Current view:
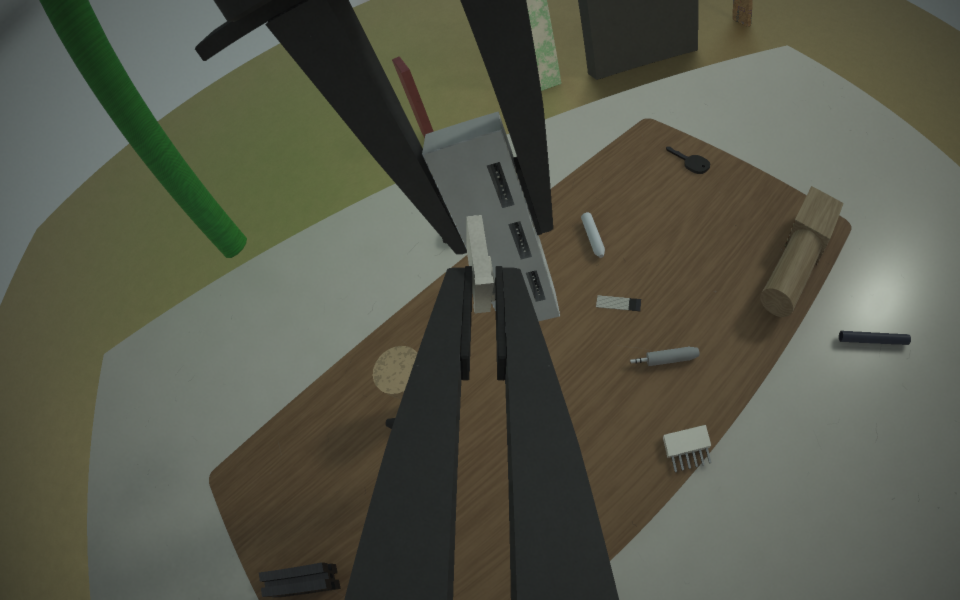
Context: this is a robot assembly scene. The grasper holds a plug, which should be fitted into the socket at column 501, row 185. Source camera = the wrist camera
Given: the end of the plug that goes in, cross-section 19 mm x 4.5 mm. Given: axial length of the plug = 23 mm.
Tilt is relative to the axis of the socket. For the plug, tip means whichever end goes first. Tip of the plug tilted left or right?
Left

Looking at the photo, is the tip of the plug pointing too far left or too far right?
It's pointing too far left.

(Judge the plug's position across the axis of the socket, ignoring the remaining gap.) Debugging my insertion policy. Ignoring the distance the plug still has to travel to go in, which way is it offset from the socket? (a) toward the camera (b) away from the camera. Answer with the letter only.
b

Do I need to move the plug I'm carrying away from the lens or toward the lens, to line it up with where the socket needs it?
I need to move it toward the lens.

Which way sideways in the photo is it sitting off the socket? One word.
left

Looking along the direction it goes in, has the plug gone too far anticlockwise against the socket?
No

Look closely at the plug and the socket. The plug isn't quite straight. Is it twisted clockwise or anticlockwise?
clockwise

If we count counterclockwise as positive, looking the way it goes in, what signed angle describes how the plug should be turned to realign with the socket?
18°

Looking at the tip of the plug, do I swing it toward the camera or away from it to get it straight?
Away

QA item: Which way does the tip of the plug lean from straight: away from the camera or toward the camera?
The tip leans 19° toward the camera.

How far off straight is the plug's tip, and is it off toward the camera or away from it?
19°, toward the camera
